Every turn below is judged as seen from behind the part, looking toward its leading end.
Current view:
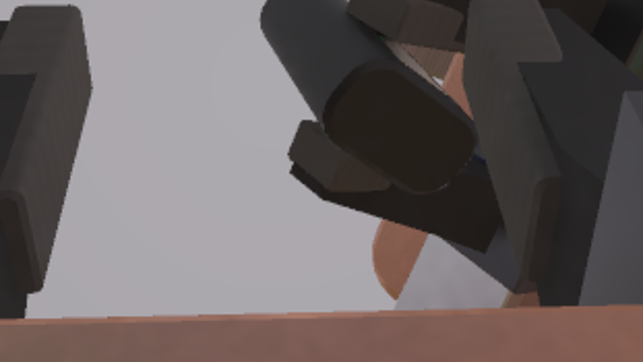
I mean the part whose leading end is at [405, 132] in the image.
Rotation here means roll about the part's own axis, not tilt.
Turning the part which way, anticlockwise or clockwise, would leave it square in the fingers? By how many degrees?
18° clockwise
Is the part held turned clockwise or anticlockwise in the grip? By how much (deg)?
18° anticlockwise
